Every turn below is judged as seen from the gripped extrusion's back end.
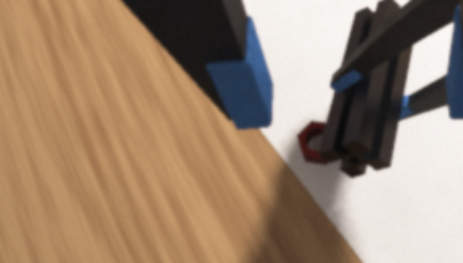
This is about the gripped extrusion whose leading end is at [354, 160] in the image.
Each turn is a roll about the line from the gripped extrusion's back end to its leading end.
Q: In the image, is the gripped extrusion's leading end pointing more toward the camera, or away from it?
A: toward
